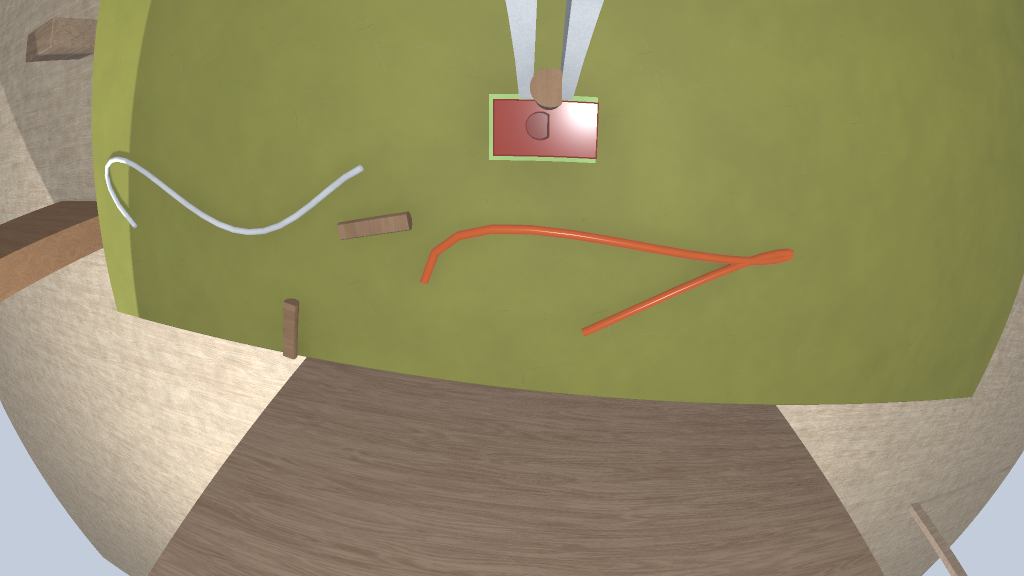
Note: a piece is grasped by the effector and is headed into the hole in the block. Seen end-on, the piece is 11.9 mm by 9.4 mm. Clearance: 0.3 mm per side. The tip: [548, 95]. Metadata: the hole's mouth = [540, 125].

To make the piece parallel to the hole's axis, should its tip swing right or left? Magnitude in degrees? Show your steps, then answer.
Tip at [548, 95]
30 mm back along its center line: [549, 91]
If it were straight, that would be at [553, 89]
The difference has a component of 3.6 px left
At about 3.0 px/mm, that's 3.6 / 3.0 = 1.2 mm
Its back end leans asin(1.2 / 30) = 2° that way, so its tip points right
=> Left, 2°
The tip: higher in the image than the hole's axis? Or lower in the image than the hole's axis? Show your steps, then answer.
Tip at [548, 95], hole at [540, 125]
Gap along the axis ≈ 16.5 mm
Pushed straight in, it lands at [547, 98]
Its miss has a component of 27.7 px toward the top of the picture
Scale that way ≈ 2.19 px/mm
Offset = 27.7 / 2.19 = 12.6 mm
=> Higher
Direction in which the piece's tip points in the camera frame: [0.08, -0.40, 0.91]
